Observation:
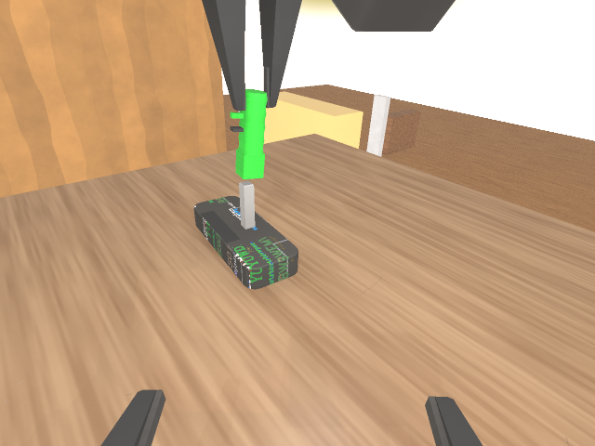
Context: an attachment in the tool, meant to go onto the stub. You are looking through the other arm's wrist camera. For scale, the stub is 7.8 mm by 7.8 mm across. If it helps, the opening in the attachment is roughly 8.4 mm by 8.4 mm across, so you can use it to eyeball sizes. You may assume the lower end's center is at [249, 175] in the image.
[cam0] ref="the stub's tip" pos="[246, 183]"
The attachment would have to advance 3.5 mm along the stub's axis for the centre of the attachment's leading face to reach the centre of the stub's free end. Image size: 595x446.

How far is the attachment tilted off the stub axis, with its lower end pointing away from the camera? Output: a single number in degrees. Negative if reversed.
-2
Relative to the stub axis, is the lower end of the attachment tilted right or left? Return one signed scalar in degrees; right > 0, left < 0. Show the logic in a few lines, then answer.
Lower end at [249, 175]
50 mm back along its center line: [253, 102]
If it were straight, that would be at [246, 102]
The difference has a component of 6.6 px right
At about 1.56 px/mm, that's 6.6 / 1.56 = 4.2 mm
Its top leans asin(4.2 / 50) = 5° that way, so its lower end points left
=> -5
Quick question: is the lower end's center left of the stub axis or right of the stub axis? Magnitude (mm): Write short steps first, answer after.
Lower end at [249, 175], stub at [246, 183]
Gap along the axis ≈ 3.5 mm
Pushed straight on, it lands at [249, 179]
Its miss has a component of 3.2 px right
Scale that way ≈ 1.42 px/mm
Offset = 3.2 / 1.42 = 2.3 mm
=> right, 2.3 mm
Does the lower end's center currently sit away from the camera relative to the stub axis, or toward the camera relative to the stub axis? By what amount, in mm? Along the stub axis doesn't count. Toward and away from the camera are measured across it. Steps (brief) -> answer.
Lower end at [249, 175], stub at [246, 183]
Gap along the axis ≈ 3.5 mm
Pushed straight on, it lands at [249, 179]
Its miss has a component of 3.6 px away from the camera
Scale that way ≈ 0.56 px/mm
Offset = 3.6 / 0.56 = 6.4 mm
=> away, 6.4 mm
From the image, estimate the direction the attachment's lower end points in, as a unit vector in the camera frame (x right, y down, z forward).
[-0.11, 0.89, 0.45]
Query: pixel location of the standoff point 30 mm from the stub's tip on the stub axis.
[244, 141]
